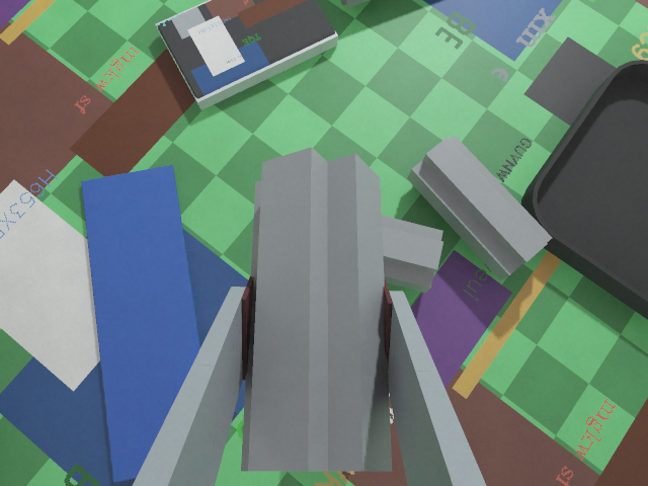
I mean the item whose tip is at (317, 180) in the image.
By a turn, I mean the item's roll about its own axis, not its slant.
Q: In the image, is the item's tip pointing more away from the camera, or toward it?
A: away

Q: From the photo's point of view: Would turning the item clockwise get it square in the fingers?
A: yes

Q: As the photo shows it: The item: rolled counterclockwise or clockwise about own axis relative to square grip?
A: counterclockwise
